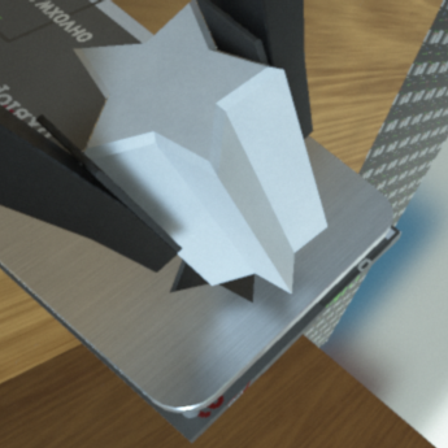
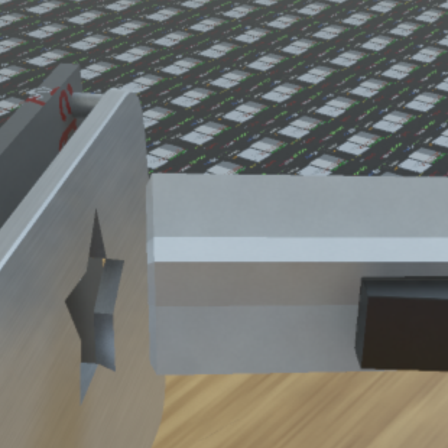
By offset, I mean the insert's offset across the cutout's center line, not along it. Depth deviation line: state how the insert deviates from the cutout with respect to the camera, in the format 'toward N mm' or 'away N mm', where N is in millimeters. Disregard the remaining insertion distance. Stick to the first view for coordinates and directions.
toward 5 mm

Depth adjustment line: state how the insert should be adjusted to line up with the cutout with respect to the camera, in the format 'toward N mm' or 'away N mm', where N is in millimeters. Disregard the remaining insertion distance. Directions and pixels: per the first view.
away 5 mm

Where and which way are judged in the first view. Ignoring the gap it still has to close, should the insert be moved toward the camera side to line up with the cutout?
No

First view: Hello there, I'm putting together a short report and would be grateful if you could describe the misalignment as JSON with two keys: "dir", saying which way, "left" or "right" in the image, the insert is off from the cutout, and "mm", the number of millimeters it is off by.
{"dir": "right", "mm": 12}

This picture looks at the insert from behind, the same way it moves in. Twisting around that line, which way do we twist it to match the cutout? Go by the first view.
Counterclockwise.

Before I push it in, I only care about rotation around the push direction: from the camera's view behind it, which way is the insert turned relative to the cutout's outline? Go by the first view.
Clockwise

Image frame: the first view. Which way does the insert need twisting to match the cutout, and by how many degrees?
Counterclockwise, 3°

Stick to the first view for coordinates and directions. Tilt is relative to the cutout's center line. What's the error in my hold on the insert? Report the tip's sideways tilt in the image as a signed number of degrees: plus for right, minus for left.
13°

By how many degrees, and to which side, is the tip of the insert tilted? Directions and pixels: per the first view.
13° to the right

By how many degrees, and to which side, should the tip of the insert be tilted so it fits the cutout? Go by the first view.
13° to the left

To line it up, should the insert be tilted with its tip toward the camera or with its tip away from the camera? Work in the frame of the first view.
Tilt it 7° with its tip toward the camera.
